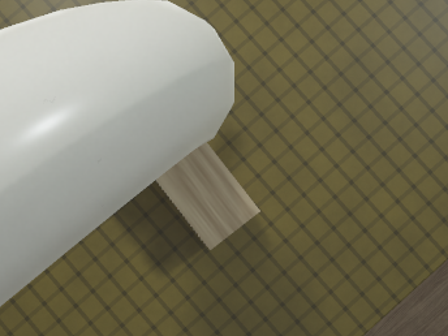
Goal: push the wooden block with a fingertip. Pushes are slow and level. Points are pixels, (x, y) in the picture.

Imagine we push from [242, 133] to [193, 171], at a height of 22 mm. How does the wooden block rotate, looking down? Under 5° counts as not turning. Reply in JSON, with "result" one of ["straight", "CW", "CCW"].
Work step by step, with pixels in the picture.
In the picture, it goes mostly left.
The center of mass is at [204, 193].
The push's line passes above the center of mass.
Pushing left, above the center of mass, turns it counterclockwise.
Answer: {"result": "CCW"}
